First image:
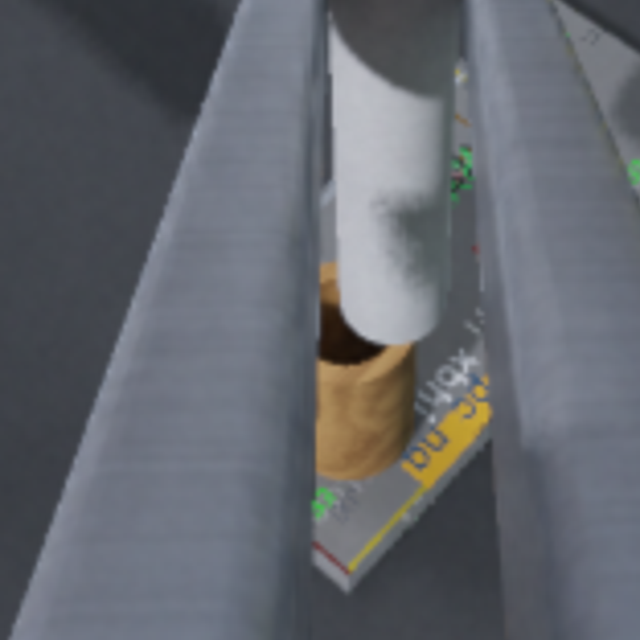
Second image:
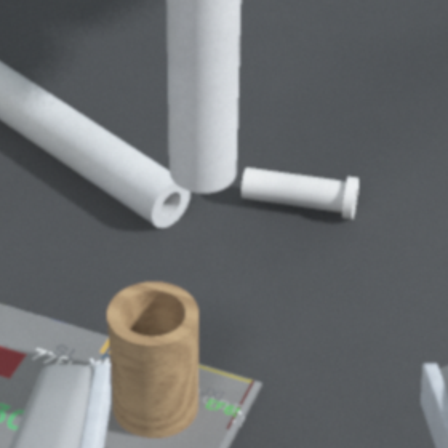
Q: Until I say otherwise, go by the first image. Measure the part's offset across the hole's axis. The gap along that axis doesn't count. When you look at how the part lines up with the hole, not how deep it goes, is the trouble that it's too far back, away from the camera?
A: No

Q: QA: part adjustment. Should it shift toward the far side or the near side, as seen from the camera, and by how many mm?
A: Far side, 10 mm

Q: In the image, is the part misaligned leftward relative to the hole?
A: No
